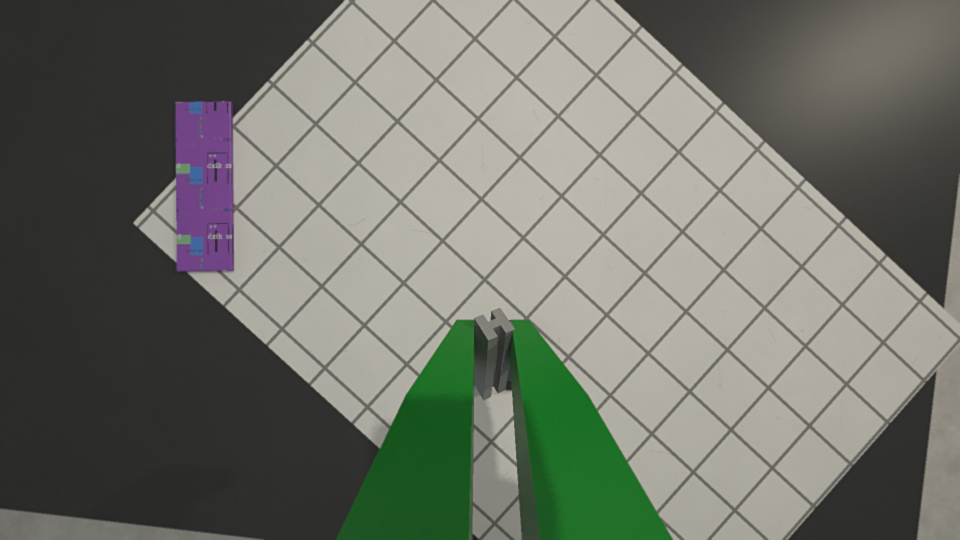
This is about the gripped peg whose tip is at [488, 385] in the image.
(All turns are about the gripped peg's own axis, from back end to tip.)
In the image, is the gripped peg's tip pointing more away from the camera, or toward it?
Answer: Away

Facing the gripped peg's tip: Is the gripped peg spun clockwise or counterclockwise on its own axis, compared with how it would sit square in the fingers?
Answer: Clockwise
